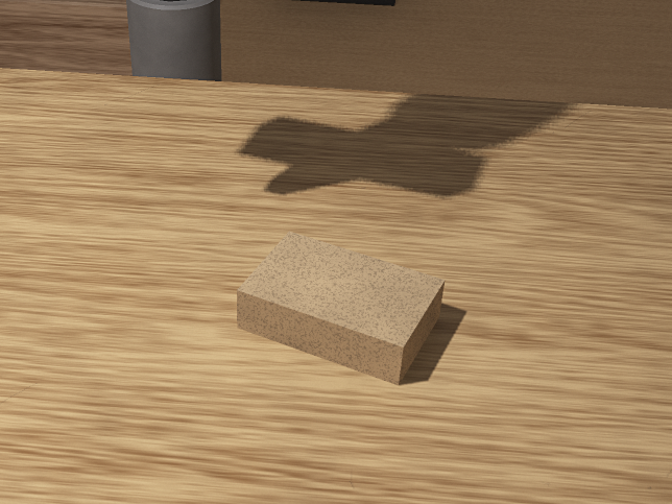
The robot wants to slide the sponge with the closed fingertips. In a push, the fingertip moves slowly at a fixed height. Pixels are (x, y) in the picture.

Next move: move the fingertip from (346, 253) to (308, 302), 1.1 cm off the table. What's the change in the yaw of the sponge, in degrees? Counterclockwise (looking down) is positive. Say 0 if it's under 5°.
29
